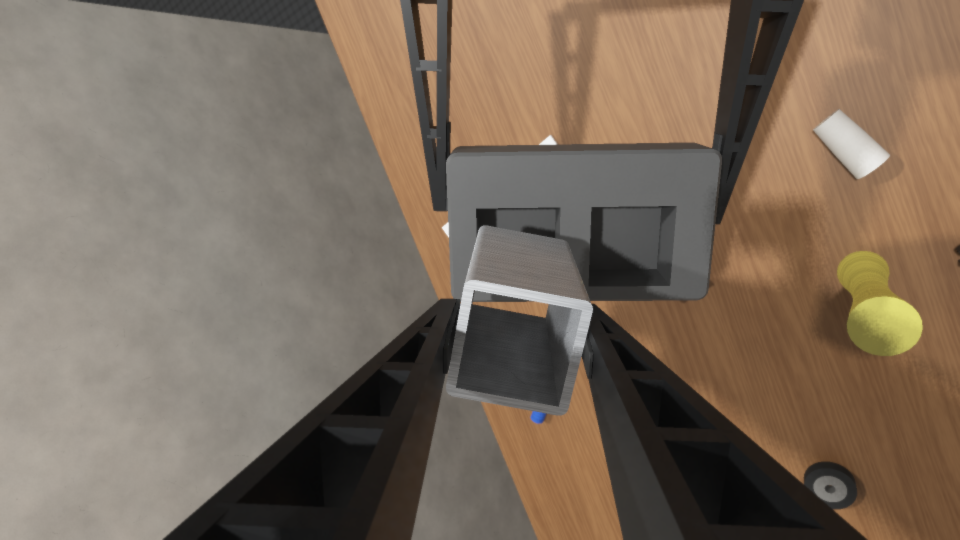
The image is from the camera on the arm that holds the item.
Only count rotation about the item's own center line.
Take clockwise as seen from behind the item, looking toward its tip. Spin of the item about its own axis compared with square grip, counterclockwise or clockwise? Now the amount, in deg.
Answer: 9 deg clockwise
